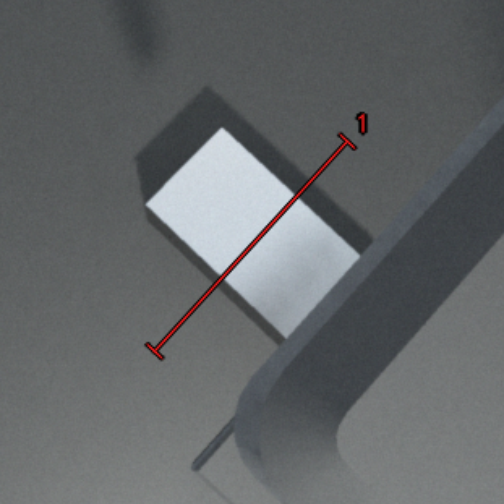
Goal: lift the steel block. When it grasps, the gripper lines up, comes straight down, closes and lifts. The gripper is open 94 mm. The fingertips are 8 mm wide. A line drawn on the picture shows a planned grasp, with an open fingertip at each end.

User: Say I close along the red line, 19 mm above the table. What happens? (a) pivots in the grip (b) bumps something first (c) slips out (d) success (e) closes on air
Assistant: d
